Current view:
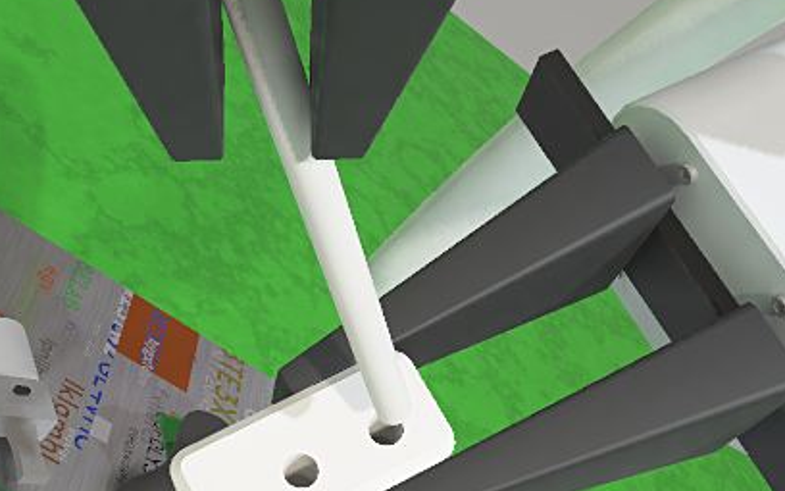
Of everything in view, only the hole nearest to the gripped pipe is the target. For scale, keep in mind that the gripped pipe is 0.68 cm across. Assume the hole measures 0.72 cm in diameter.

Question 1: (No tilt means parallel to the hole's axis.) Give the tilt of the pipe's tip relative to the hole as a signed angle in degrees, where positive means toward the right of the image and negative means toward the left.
+19°

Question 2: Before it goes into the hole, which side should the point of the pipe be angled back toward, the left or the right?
It should be angled back toward the left.

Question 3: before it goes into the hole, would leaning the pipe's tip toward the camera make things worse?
yes

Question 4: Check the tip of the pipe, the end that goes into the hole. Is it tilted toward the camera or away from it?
Toward the camera

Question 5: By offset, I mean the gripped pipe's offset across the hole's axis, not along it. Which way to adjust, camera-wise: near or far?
Far.
